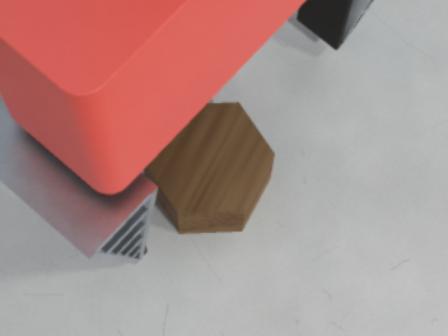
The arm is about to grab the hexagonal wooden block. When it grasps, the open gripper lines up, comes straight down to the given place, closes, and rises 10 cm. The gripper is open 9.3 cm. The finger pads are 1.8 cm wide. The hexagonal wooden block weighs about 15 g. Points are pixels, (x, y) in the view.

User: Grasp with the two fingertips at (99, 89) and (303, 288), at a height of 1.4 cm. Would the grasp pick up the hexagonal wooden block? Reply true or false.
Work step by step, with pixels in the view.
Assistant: Way in: clear.
The fingers overlap it by 0.9 cm from their tips.
Width at the pads: 3.9 cm
Once gripped, the pads press on it about 10° from head-on.
Weight: about 15 g
Center of mass: (208, 169), 0.7 cm horizontally from the middle of where it's gripped
The pads can hold that.
Answer: true
